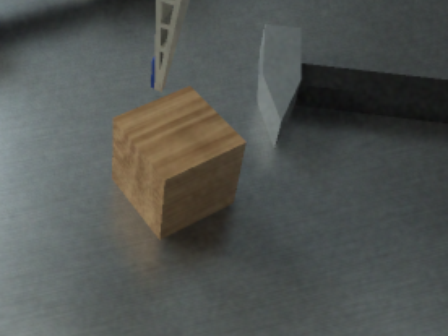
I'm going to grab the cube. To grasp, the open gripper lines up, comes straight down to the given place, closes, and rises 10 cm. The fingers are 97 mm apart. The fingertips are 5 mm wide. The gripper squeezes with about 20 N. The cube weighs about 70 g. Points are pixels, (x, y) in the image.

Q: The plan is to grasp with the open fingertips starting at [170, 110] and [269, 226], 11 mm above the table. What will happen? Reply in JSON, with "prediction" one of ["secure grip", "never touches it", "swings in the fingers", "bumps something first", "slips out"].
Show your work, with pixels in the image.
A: Way in: clear.
The fingers overlap it by 38 mm from their tips.
Width at the pads: 43 mm
Once gripped, the pads press on it head-on.
Weight: about 70 g
Center of mass: [175, 161], 26 mm horizontally from the middle of where it's gripped
The pads can hold that.
Answer: {"prediction": "secure grip"}
